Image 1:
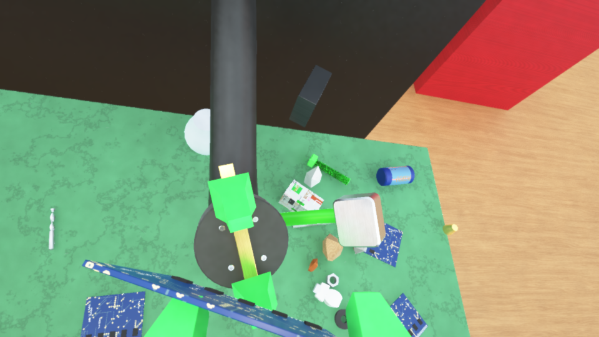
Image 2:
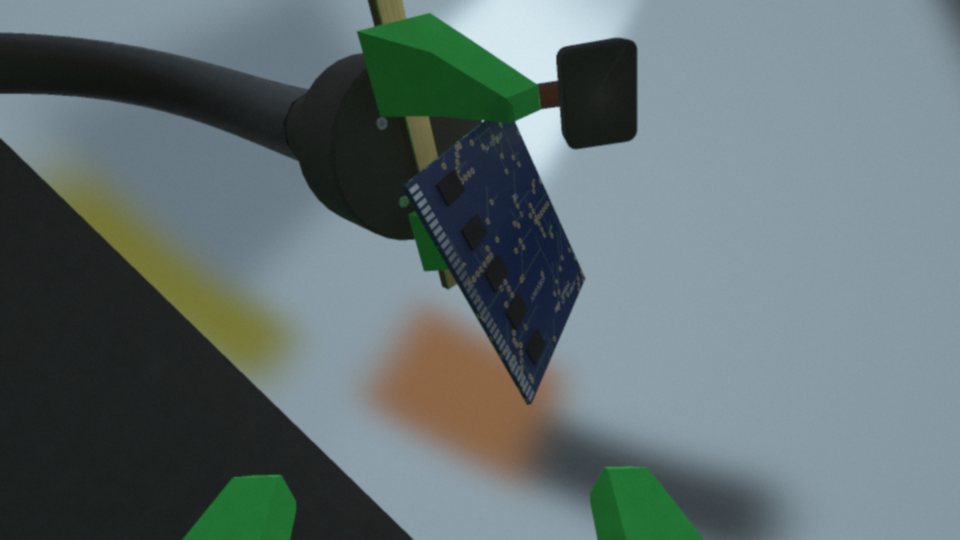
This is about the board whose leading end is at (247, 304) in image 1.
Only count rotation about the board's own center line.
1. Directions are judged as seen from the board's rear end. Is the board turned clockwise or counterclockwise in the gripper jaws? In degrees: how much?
clockwise, 19 deg
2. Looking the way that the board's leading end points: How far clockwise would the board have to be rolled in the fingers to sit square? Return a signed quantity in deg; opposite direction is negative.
-19
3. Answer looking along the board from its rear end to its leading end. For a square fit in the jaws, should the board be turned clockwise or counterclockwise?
counterclockwise
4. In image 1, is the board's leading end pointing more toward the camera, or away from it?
away
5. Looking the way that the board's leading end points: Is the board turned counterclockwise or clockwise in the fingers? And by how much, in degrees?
clockwise, 19 deg
